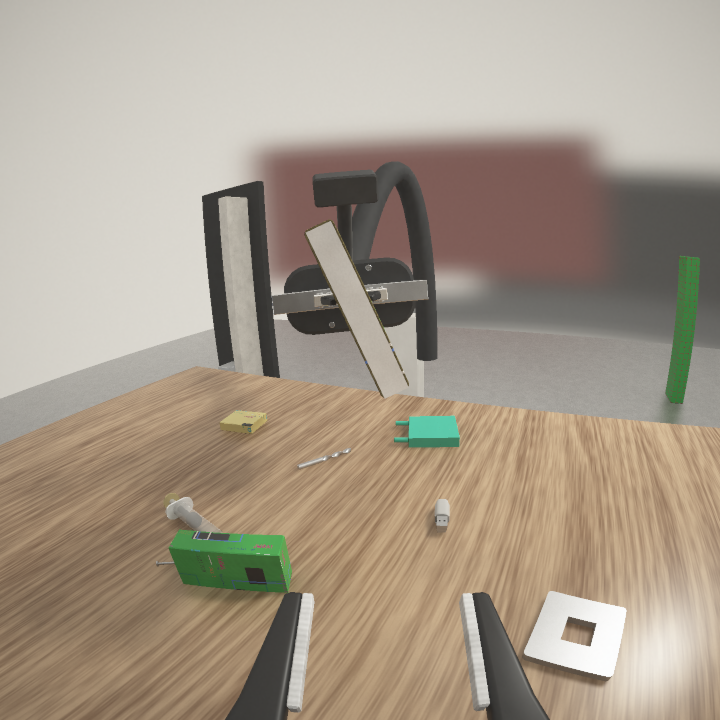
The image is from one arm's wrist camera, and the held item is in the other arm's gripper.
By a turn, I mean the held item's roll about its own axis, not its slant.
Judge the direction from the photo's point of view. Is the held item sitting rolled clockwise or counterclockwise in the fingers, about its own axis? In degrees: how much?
Counterclockwise, 20°
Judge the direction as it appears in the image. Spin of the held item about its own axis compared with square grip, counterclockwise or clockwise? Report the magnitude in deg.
Counterclockwise, 20°
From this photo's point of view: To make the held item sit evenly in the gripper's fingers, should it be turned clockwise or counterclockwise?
Clockwise
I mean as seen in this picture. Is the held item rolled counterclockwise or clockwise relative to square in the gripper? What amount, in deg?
Counterclockwise, 20°
